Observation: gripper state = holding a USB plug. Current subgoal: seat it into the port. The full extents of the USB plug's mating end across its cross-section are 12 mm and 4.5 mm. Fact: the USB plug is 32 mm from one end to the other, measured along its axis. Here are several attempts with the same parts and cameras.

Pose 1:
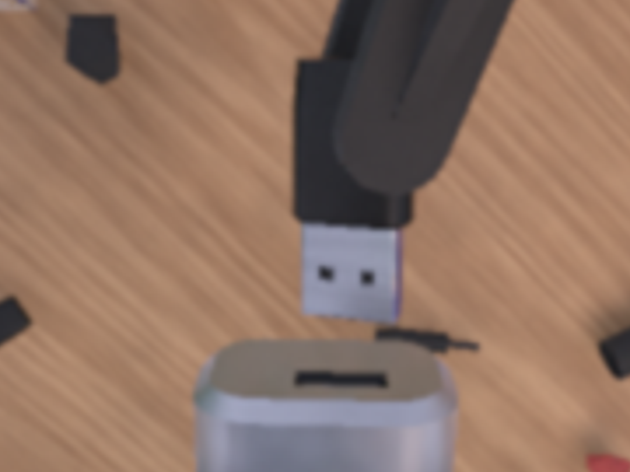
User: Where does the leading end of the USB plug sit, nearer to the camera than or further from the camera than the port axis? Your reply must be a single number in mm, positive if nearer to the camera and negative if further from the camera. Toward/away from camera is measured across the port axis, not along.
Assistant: +2

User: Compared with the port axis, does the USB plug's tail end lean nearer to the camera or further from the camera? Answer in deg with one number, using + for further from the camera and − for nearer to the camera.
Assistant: +3

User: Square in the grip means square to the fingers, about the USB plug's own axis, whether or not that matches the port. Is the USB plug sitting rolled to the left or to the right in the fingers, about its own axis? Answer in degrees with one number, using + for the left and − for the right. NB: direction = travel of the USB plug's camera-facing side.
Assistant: +30

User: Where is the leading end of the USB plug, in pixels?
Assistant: [351, 314]

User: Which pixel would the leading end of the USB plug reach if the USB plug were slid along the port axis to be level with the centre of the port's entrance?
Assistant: [349, 385]

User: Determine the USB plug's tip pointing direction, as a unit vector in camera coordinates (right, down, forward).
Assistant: [0.00, 0.96, 0.27]

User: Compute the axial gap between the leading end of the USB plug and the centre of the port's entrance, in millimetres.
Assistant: 10

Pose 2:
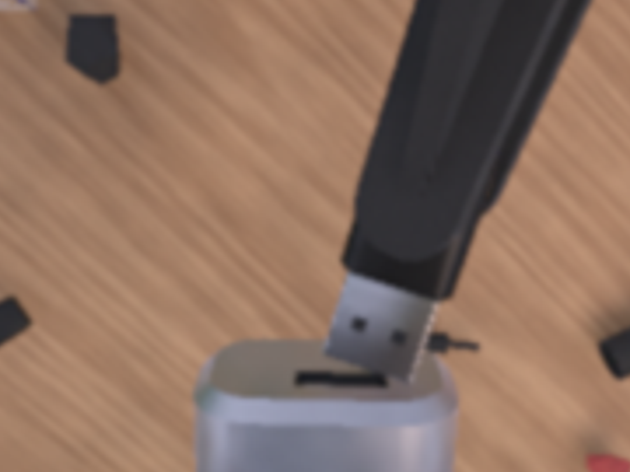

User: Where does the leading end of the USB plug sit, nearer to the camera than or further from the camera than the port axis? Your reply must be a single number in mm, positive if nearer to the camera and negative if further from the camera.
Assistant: 0

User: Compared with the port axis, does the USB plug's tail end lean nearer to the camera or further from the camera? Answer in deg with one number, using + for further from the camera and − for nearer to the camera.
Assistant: +1

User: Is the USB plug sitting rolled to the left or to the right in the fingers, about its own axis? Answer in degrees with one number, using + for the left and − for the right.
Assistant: -16

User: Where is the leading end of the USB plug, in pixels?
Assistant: [367, 363]

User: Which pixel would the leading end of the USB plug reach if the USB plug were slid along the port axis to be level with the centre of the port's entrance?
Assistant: [367, 381]

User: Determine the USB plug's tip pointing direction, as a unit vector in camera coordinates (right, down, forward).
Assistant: [-0.27, 0.91, 0.30]

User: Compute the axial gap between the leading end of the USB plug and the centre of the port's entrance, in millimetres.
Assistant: 3

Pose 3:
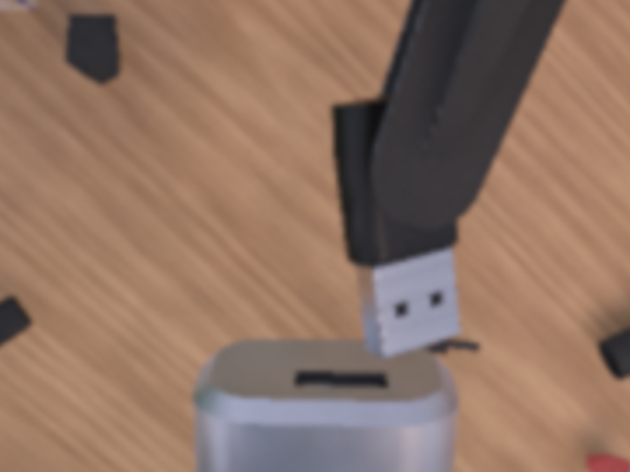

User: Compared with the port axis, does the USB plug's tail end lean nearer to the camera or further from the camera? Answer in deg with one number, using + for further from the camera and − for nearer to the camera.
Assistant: +4

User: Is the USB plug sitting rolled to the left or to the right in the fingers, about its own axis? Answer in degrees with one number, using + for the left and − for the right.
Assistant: -30

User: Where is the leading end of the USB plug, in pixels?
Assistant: [413, 342]

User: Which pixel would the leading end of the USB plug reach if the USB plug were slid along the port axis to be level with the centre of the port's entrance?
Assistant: [411, 382]

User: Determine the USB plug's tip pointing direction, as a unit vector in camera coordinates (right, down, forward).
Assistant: [0.14, 0.96, 0.24]

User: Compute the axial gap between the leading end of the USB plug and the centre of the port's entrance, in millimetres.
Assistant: 6

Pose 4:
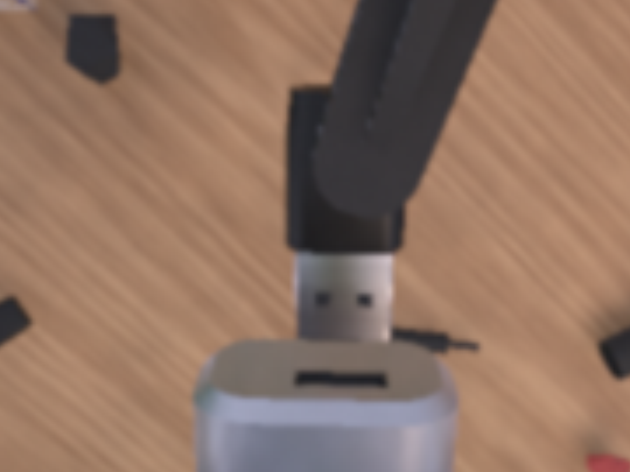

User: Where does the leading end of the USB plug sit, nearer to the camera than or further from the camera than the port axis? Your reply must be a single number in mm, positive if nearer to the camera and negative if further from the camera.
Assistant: 0

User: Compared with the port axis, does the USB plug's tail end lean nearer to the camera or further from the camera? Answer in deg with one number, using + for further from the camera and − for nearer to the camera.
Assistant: 0

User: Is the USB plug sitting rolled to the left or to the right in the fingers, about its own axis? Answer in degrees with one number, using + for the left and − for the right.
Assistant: 0

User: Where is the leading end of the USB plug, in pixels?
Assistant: [342, 334]

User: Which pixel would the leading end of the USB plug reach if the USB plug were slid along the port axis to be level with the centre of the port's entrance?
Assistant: [341, 379]

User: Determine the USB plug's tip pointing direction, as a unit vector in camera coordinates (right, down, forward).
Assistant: [-0.01, 0.95, 0.32]

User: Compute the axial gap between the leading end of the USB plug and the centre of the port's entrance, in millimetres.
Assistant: 6

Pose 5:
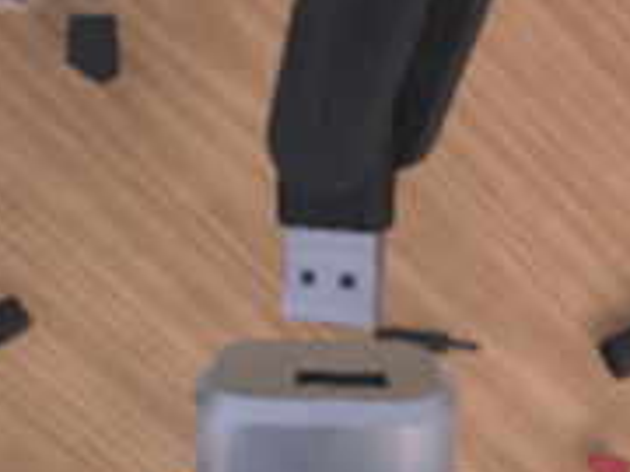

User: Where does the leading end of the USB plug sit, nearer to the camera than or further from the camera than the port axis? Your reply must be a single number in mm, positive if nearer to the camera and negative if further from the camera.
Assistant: +1

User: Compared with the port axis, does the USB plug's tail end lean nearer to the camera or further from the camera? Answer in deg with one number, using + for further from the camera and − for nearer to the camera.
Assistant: +7

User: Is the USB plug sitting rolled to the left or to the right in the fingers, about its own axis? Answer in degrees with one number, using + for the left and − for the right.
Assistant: -15

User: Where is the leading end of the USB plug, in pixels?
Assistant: [332, 319]

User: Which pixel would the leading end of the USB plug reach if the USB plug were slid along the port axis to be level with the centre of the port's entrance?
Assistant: [331, 382]

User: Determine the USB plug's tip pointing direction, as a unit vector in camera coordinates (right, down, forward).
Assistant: [-0.02, 0.98, 0.20]

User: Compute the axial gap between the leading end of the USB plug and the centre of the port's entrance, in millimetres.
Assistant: 9

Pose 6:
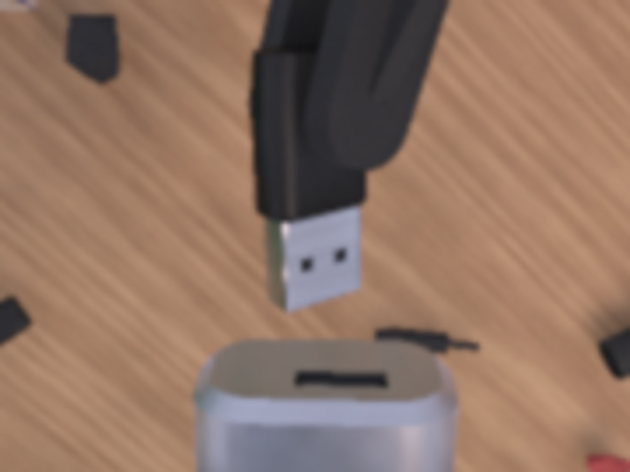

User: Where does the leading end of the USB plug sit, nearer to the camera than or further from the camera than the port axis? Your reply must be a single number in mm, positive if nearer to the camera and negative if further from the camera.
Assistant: -1

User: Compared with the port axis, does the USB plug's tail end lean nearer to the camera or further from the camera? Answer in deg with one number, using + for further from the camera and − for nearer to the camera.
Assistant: -3

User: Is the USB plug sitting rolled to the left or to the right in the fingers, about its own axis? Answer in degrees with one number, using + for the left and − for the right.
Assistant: 0

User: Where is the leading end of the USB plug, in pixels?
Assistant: [314, 296]

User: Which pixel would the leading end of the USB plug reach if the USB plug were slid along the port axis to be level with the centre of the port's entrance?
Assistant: [313, 374]

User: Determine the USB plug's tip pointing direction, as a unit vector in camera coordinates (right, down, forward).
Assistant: [0.03, 0.93, 0.36]

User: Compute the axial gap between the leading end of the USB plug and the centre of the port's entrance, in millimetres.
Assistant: 11

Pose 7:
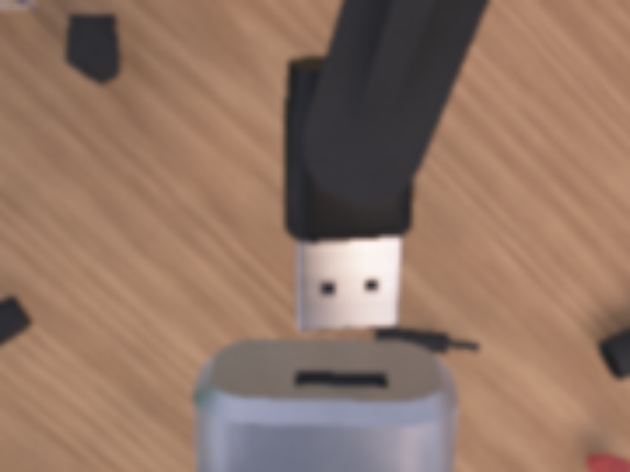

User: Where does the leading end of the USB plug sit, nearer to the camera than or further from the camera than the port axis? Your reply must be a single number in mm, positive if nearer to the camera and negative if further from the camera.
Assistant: +5

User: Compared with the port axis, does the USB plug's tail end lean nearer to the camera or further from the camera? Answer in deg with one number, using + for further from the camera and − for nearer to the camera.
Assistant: -6

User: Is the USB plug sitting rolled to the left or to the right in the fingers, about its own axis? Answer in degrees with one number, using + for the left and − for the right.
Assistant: -17

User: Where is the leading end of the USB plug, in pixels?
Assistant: [345, 320]

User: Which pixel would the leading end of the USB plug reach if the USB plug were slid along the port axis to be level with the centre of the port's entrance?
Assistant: [343, 396]

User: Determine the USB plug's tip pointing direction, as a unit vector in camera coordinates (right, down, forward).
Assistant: [0.00, 0.91, 0.42]

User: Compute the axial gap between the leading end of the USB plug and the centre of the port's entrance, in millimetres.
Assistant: 10

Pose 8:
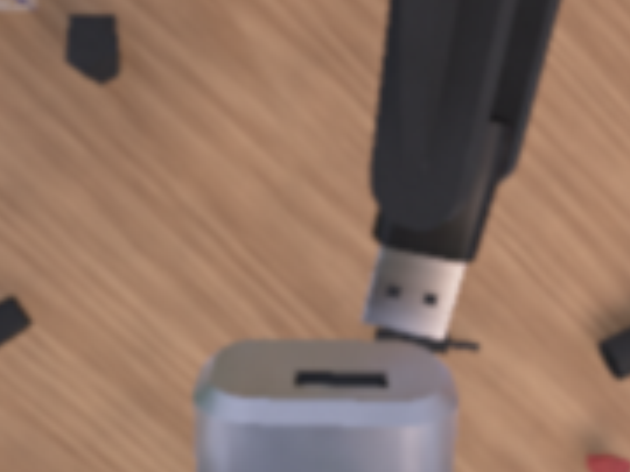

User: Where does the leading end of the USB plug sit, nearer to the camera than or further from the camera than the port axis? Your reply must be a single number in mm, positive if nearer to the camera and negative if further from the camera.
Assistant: -12

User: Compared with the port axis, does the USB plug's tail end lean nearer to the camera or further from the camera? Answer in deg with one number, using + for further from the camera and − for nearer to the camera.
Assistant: 0

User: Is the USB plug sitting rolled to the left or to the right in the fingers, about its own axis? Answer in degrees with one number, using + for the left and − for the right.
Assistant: -29

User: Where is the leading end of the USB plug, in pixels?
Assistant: [401, 325]

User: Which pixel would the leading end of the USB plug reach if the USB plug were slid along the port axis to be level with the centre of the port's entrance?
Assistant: [400, 345]

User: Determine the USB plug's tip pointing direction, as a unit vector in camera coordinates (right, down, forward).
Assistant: [-0.21, 0.92, 0.33]

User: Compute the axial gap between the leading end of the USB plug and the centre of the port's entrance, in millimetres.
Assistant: 3
